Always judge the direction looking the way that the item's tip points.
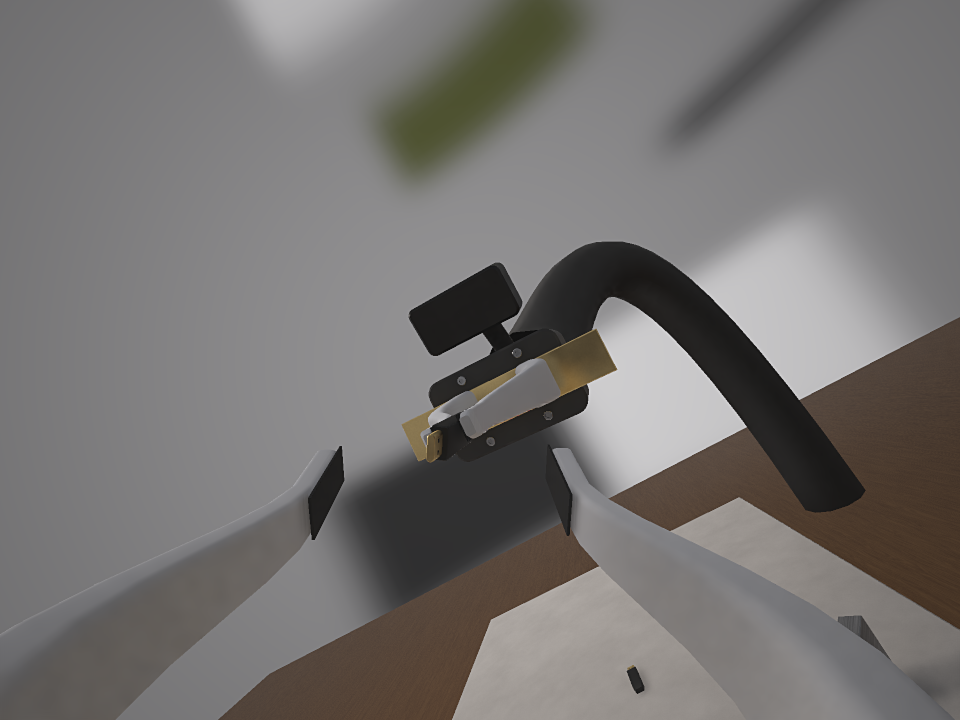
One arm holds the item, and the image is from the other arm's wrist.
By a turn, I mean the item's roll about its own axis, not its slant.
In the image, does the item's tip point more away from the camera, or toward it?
toward

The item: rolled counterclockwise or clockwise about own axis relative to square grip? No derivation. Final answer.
counterclockwise
